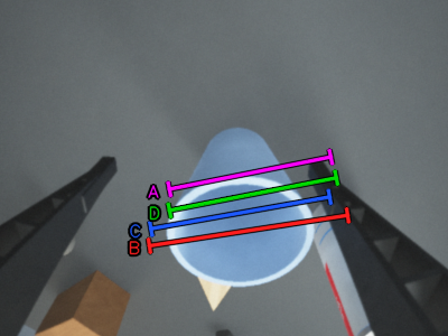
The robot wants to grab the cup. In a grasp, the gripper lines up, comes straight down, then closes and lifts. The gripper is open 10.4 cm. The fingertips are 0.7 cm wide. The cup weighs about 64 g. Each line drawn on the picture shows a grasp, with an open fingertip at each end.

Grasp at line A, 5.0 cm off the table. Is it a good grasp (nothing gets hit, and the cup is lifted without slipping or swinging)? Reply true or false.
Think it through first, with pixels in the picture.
Open fingertips: (169, 189) and (330, 156)
Way in: clear.
The fingers overlap it by 4.8 cm from their tips.
Width at the pads: 6.9 cm
Once gripped, the pads press on it about 5° from head-on.
Weight: about 64 g
Center of mass: (238, 188), 1.0 cm horizontally from the middle of where it's gripped
The pads can hold that.
Answer: true
